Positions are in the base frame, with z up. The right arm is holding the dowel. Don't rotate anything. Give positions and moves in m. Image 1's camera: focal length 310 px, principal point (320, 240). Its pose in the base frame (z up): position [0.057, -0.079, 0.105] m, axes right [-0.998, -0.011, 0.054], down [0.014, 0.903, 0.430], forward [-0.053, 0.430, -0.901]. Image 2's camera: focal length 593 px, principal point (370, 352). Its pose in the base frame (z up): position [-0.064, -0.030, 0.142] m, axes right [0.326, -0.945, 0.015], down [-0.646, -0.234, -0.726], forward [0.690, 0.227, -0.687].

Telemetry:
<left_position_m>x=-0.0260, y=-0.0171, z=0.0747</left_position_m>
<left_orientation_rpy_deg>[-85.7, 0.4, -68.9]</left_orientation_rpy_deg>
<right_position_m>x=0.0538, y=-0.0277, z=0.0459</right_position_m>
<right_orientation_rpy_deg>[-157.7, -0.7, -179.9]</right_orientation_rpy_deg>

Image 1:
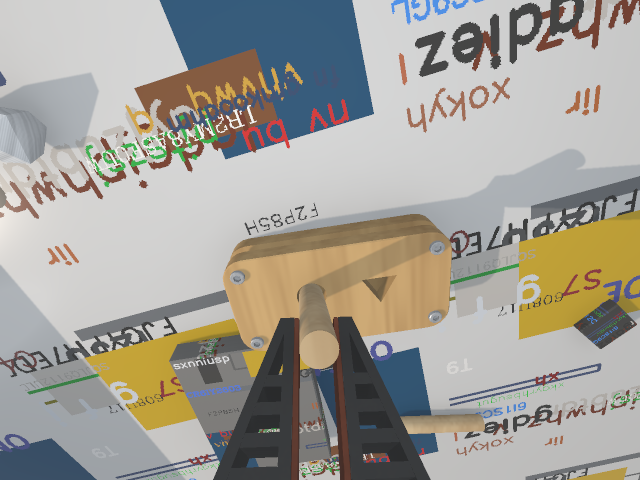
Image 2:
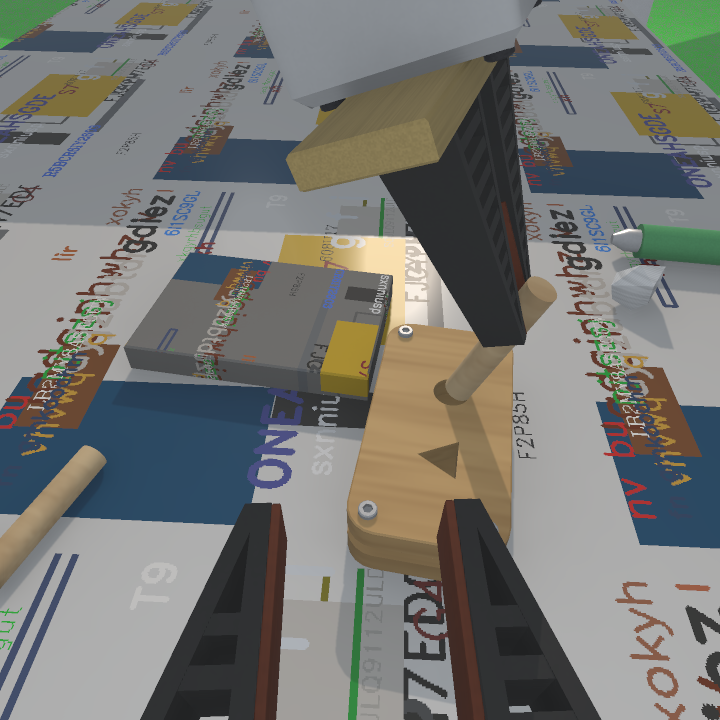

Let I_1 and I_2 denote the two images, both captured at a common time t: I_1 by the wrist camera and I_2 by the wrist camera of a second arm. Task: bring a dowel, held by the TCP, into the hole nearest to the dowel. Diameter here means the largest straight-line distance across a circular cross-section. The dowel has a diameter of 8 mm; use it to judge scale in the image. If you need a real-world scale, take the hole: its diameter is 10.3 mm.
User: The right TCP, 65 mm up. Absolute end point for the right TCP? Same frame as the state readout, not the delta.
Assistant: x=0.0538, y=-0.0277, z=0.1109

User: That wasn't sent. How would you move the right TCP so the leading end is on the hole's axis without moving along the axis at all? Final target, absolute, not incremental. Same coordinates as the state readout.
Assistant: x=0.0535, y=-0.0260, z=0.0459
